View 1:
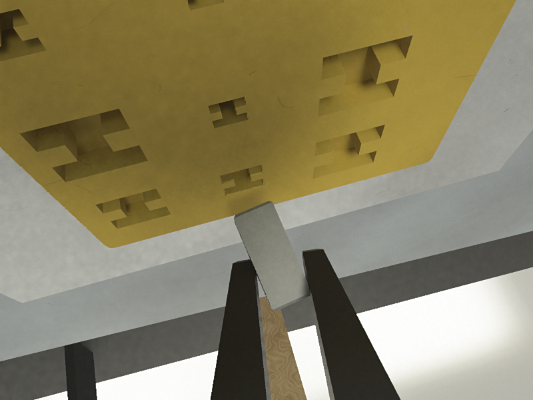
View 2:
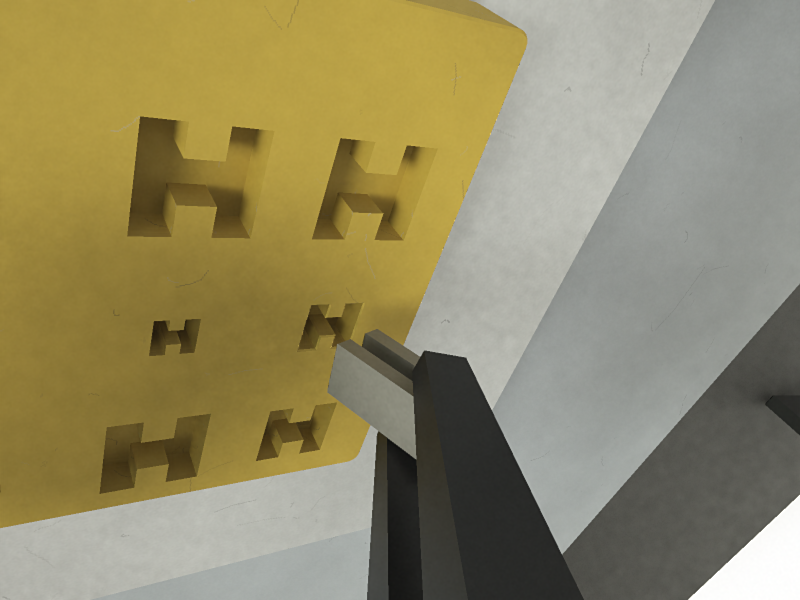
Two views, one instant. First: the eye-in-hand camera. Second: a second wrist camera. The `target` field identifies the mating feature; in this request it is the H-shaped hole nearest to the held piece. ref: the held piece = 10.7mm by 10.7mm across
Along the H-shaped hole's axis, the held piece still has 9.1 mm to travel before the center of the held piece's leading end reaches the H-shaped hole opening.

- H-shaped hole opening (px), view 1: (243, 181)
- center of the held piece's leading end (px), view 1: (251, 209)
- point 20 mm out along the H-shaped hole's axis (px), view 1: (262, 247)
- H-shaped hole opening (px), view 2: (330, 327)
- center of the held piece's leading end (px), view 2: (349, 358)
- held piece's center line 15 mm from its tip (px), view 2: (409, 400)
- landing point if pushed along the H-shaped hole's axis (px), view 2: (331, 327)
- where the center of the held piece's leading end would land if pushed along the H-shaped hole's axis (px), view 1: (243, 181)
